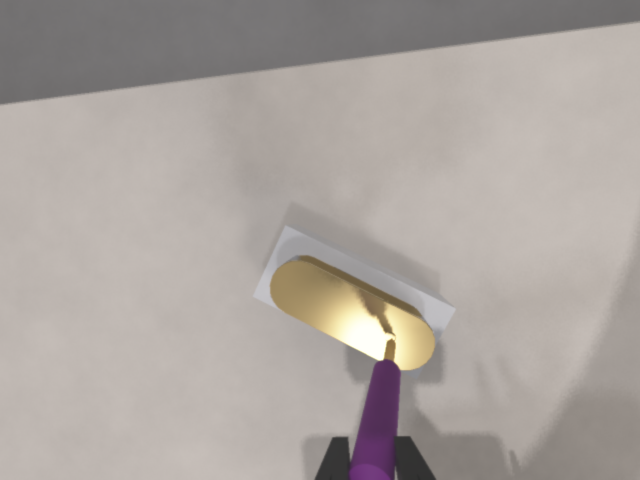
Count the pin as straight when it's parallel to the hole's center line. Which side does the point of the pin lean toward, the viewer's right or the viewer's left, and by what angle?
The viewer's right, 9°
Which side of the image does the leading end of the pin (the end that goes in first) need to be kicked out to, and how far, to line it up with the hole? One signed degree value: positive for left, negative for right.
9°
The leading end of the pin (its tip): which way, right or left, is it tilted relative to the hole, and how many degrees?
Right, 9°
